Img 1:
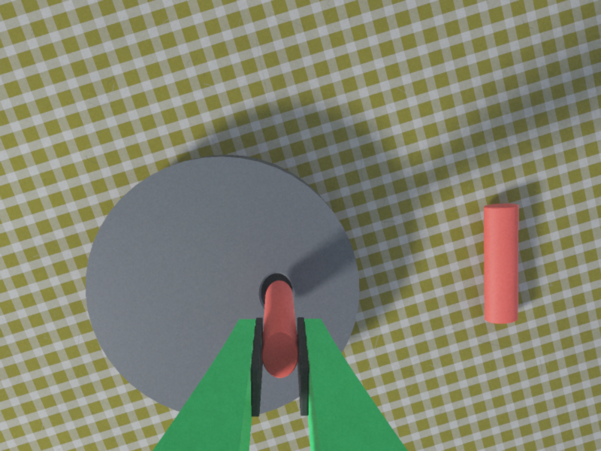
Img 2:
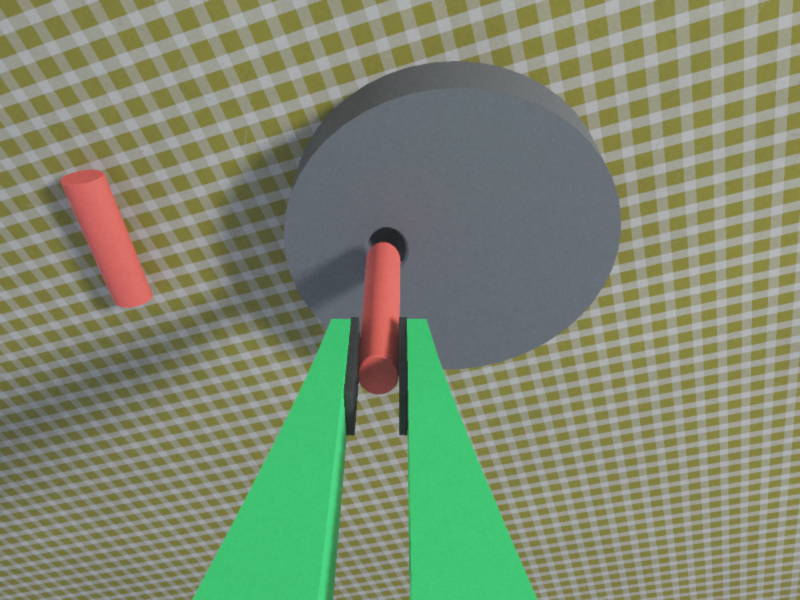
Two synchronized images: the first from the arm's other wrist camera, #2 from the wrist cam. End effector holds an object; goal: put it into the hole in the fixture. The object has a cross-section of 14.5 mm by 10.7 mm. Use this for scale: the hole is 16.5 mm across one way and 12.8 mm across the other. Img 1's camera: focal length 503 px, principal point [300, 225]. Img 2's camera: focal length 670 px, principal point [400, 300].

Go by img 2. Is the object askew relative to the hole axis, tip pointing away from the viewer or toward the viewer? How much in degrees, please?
0.0 deg

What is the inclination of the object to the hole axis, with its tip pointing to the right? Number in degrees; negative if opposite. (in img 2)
0.0
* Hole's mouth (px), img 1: [276, 293]
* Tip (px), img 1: [279, 298]
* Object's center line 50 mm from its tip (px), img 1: [280, 352]
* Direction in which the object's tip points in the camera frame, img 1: [-0.05, -0.17, 0.98]
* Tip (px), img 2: [383, 260]
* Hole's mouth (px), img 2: [386, 250]
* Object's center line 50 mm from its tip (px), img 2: [378, 372]
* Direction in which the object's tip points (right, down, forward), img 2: [0.01, -0.63, 0.78]
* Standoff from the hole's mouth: 5.8 mm
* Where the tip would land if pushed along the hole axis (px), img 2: [383, 250]
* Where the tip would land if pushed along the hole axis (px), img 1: [279, 293]
